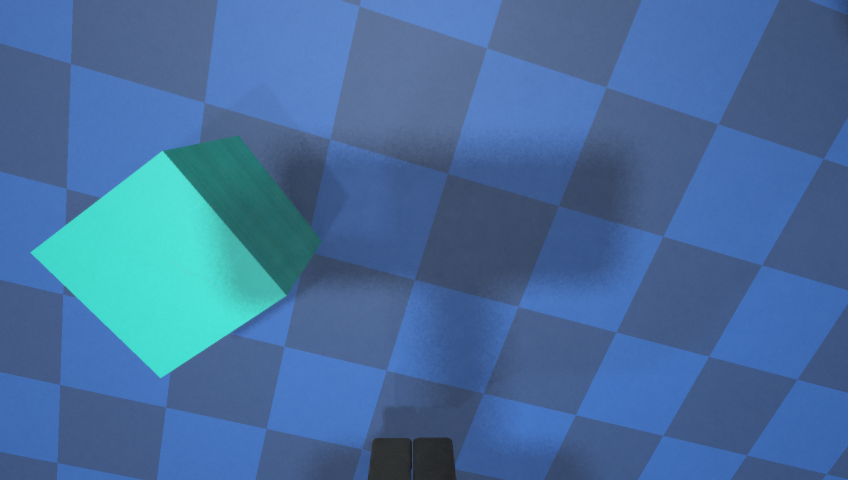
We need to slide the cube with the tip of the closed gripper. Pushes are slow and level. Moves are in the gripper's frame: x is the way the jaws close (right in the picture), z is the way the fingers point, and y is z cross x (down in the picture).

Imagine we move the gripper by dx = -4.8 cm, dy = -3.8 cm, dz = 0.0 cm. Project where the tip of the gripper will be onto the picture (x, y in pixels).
(149, 293)

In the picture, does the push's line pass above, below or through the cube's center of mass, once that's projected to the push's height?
Below it

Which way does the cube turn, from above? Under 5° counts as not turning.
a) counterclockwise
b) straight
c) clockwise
c
